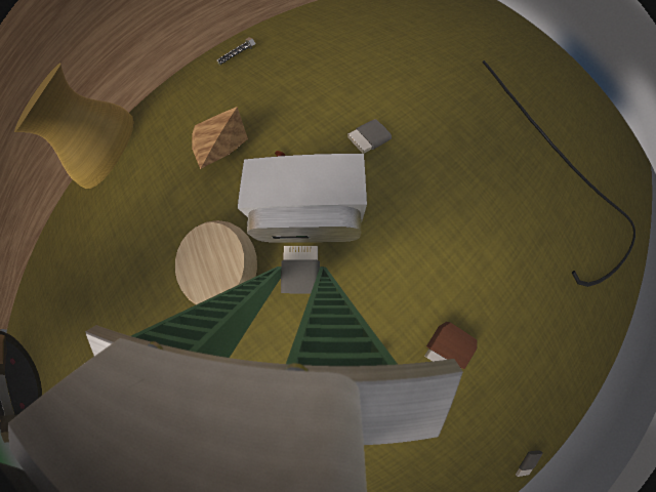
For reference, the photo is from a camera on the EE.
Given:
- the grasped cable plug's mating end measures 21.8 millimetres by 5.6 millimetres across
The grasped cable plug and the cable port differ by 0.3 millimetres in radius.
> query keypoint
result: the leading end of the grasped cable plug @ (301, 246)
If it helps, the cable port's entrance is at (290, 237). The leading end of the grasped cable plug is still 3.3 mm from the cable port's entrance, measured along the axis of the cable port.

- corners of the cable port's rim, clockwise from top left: (271, 236), (307, 235), (309, 238), (273, 238)
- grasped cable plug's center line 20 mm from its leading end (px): (300, 277)
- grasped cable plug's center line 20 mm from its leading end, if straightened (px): (300, 277)
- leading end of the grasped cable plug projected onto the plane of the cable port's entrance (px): (301, 241)
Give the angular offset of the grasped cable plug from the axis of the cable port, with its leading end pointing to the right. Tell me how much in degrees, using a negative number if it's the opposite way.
0
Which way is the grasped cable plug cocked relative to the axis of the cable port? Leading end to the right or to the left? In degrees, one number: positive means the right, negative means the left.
0
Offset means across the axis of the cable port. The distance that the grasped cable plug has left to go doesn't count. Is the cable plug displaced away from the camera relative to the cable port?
Yes
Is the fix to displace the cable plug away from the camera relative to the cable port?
No
